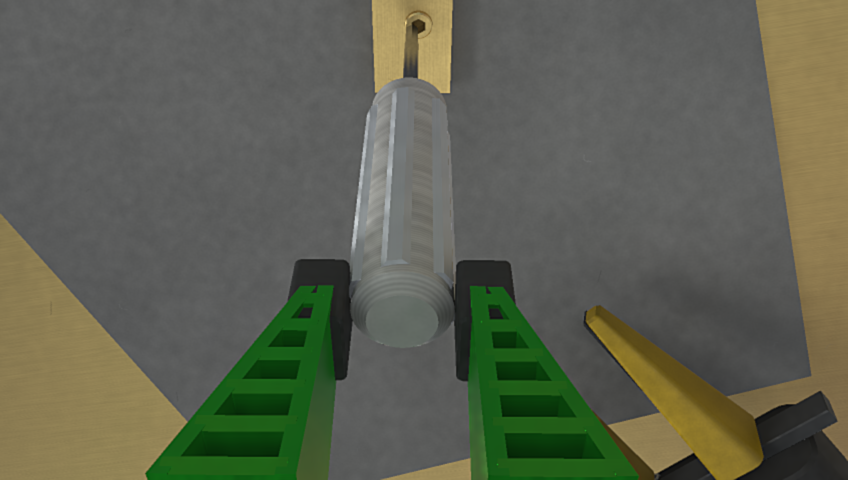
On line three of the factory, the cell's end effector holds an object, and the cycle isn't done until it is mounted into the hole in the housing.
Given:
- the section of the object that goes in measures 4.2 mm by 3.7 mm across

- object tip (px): (412, 30)
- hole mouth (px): (418, 26)
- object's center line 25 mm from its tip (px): (410, 68)
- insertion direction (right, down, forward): [0.00, -0.62, 0.78]
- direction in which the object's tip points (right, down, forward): [0.00, -0.62, 0.78]
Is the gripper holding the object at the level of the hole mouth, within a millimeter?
yes
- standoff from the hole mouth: 0.2 mm
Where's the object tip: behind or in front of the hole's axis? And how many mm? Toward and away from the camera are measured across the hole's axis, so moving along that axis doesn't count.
behind, 1.3 mm
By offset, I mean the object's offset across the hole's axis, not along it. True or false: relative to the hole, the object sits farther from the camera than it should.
True
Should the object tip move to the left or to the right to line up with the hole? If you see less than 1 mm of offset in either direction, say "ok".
right
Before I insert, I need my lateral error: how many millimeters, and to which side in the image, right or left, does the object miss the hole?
1.9 mm, left
